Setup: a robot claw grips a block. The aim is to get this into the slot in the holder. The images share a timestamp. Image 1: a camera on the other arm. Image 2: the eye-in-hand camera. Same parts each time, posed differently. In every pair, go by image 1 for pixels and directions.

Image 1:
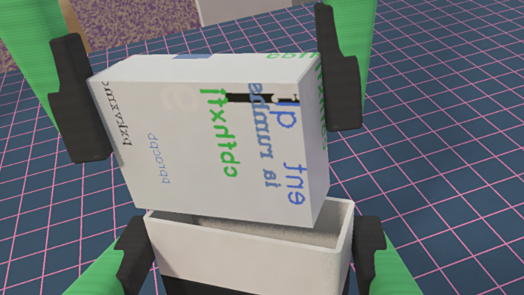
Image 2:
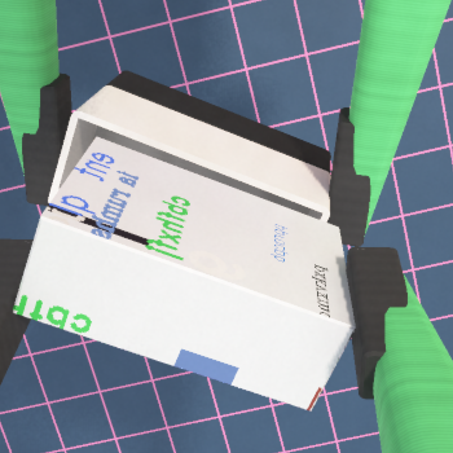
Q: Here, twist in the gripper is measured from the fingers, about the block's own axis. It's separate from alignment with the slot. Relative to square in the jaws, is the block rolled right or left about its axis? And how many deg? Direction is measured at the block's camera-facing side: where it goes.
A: Left, 20.9°
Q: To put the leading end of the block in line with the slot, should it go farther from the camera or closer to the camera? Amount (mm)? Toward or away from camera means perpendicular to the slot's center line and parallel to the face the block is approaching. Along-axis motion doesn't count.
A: Closer, 2 mm
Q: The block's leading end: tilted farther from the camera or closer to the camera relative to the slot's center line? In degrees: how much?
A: Closer, 1.3°

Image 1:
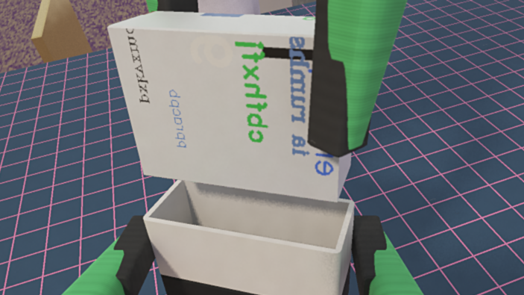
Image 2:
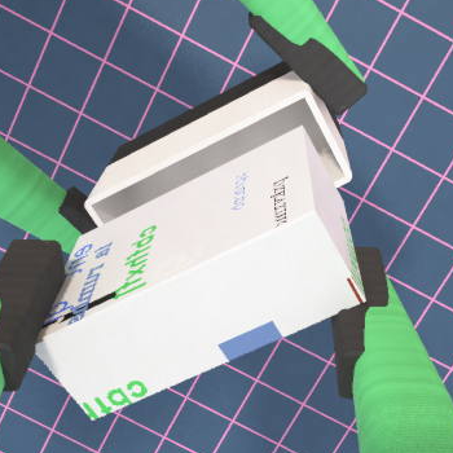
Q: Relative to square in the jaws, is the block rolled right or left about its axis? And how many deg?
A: Right, 29.0°
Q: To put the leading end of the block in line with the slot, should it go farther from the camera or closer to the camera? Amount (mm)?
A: 0 mm
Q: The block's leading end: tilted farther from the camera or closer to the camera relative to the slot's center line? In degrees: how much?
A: Closer, 2.3°

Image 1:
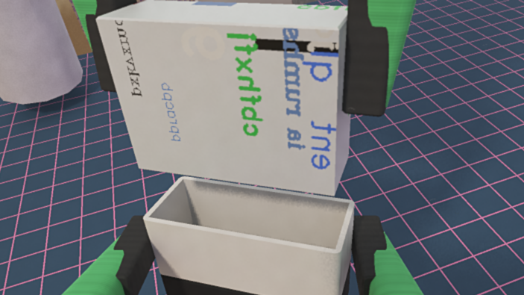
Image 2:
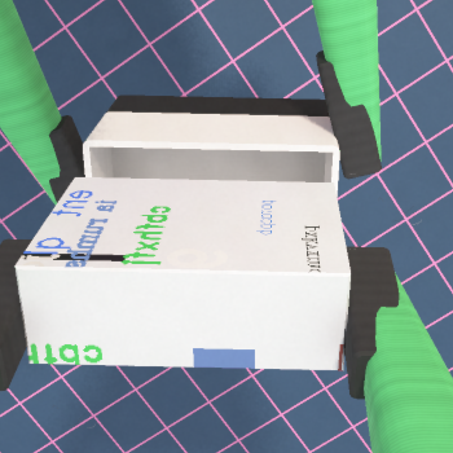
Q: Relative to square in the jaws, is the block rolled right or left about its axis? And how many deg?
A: 0.0°
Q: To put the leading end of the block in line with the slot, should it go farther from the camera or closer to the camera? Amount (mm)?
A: 0 mm
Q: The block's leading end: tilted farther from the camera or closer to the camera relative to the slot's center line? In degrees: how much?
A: 0.0°
